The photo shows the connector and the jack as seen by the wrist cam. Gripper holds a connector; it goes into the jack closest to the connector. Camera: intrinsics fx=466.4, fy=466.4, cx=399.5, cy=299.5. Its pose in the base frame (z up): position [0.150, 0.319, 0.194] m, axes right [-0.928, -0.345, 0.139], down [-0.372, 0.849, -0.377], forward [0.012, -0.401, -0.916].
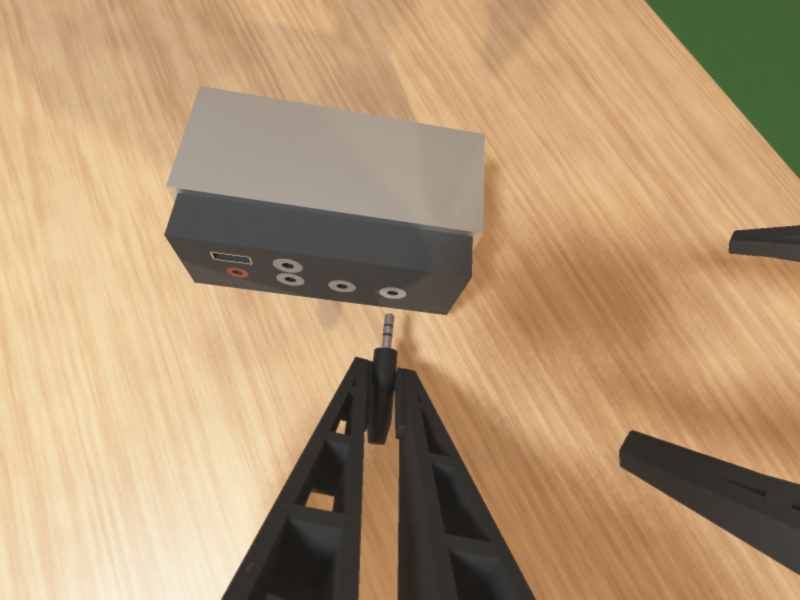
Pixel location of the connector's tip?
(389, 314)
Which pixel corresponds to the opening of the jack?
(392, 293)
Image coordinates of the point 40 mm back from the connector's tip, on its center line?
(378, 427)
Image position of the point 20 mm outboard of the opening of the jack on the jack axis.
(387, 344)
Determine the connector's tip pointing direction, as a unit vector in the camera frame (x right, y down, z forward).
[0.09, -0.90, 0.42]
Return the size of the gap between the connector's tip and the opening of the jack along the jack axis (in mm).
8.8 mm
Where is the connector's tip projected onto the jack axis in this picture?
(390, 315)
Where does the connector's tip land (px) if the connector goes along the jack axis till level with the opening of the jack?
(391, 292)
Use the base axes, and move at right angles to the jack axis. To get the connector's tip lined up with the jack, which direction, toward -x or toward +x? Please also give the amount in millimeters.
-x, 0.4 mm
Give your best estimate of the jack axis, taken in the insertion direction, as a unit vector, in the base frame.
[0.27, -0.96, 0.00]
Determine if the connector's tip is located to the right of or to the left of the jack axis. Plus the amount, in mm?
Left, 0.3 mm
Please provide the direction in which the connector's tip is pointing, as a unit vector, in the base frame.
[0.26, -0.96, -0.04]
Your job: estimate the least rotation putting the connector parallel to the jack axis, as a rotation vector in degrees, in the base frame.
[-2, -1, 0]
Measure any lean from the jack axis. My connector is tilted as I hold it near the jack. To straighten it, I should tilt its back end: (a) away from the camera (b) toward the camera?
a
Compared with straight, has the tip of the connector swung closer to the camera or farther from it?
farther
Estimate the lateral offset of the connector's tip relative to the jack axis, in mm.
0.6 mm
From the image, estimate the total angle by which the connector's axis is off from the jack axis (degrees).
2°
